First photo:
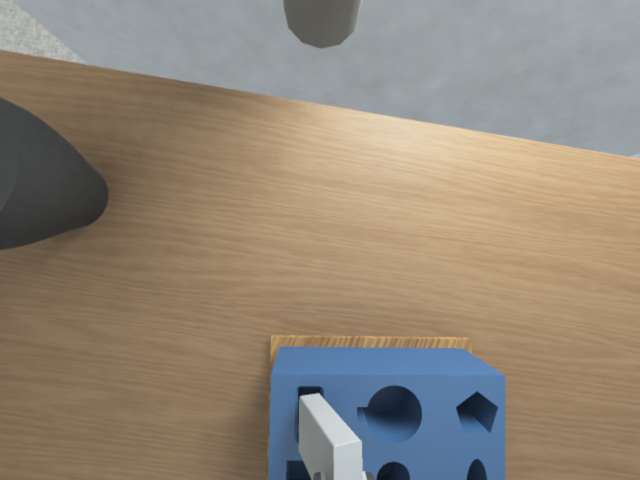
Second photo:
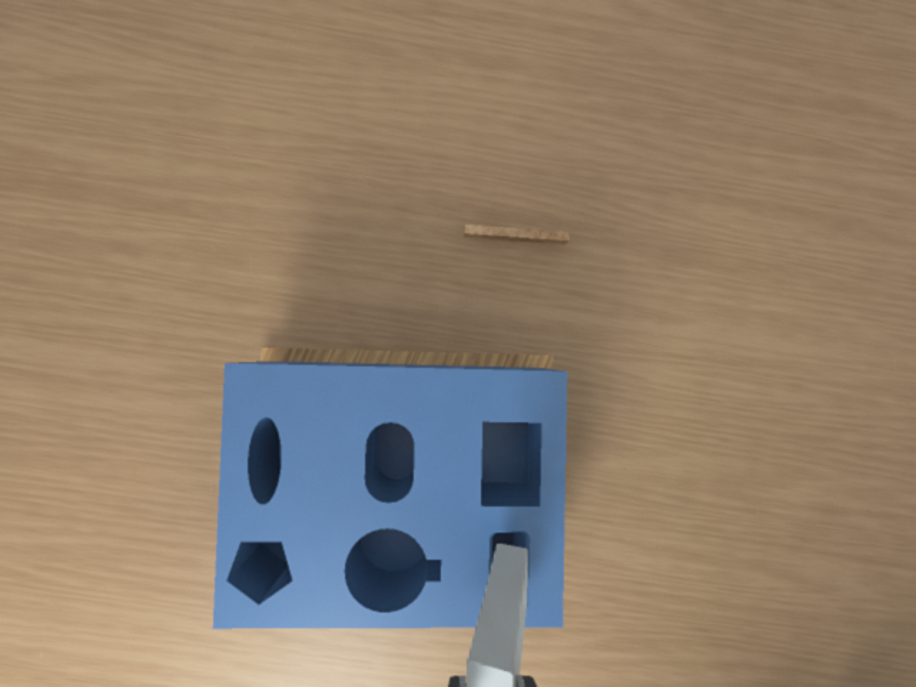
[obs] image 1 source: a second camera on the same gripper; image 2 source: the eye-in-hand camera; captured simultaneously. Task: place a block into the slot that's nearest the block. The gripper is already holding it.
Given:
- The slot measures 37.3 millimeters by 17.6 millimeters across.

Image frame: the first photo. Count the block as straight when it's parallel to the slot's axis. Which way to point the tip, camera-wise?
Toward the camera.
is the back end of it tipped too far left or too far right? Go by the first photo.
right
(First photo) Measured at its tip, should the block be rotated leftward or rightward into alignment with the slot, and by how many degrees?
Rightward, 17.5°
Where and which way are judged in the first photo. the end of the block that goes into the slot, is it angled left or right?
left
